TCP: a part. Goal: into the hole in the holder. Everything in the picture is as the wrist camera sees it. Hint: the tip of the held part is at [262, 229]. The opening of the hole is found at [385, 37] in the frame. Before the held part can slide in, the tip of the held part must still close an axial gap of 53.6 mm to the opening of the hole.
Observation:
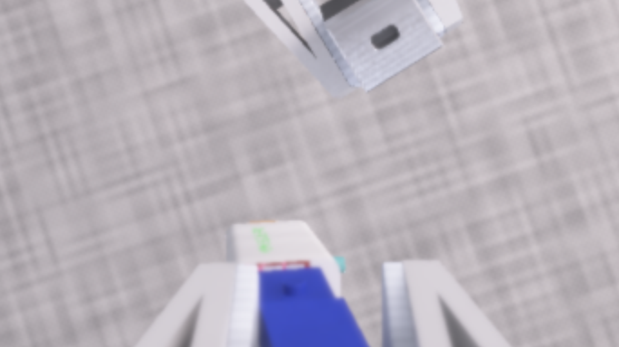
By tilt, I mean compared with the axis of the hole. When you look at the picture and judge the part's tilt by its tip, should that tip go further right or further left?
The tip should go further right.

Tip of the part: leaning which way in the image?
Left

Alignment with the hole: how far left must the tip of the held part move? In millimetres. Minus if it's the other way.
-21
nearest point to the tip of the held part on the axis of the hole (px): [432, 121]

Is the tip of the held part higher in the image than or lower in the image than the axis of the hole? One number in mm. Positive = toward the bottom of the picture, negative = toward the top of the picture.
+13

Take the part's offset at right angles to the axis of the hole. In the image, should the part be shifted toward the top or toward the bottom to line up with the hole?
Toward the top
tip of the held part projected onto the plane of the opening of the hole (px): [262, 115]

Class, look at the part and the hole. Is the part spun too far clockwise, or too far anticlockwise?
clockwise

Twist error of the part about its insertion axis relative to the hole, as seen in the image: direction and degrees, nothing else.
clockwise 31°
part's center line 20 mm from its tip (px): [283, 283]

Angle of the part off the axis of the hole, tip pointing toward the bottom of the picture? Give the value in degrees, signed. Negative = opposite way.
+4

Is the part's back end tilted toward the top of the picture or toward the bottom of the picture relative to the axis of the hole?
up
